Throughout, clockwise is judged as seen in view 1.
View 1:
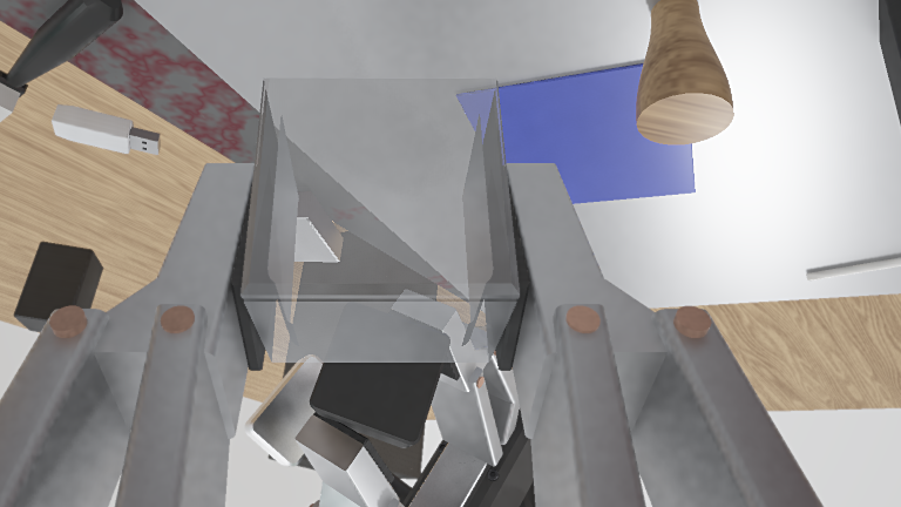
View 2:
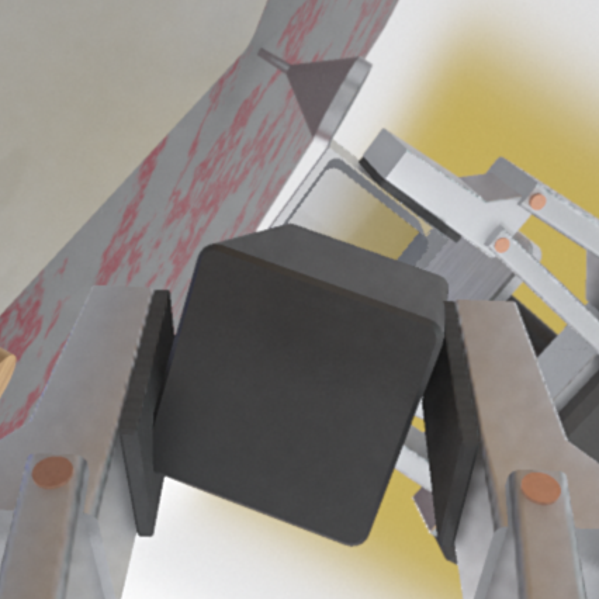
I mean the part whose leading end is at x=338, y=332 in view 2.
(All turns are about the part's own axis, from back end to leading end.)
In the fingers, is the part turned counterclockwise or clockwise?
counterclockwise
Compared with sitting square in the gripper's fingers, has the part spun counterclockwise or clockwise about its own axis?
counterclockwise
